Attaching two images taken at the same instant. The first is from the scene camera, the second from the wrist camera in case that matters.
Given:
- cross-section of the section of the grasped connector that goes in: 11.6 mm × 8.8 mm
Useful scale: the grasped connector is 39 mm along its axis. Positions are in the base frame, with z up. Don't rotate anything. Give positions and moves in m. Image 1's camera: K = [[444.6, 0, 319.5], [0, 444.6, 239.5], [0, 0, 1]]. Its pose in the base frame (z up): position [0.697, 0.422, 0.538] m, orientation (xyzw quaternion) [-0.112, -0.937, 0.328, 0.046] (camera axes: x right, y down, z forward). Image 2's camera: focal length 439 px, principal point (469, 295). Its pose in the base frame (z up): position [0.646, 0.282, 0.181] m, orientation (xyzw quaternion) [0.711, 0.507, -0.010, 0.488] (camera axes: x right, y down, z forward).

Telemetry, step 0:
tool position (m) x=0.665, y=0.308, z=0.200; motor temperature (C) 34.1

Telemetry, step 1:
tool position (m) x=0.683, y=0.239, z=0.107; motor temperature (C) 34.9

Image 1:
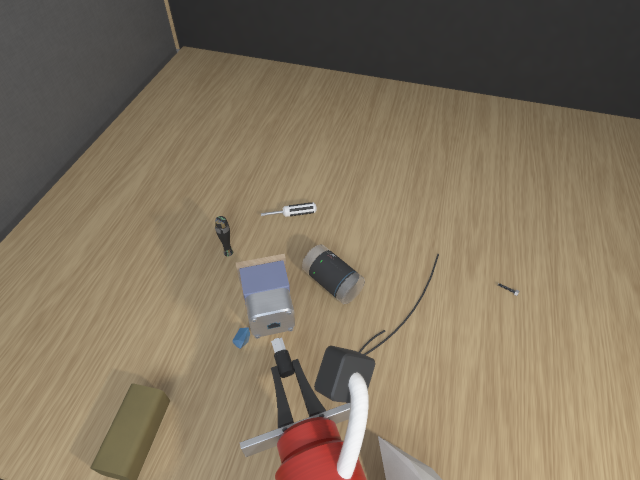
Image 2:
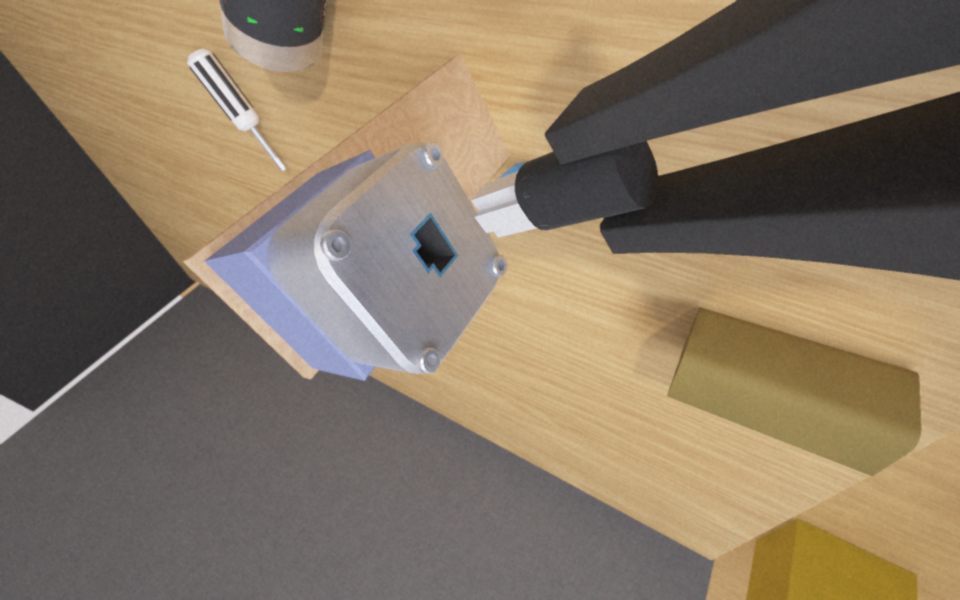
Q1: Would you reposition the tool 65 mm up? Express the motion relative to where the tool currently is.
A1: x=0.000, y=0.000, z=0.065

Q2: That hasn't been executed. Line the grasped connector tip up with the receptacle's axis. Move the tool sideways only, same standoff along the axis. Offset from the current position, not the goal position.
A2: x=0.000, y=0.000, z=0.012

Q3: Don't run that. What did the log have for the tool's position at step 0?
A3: x=0.665, y=0.308, z=0.200
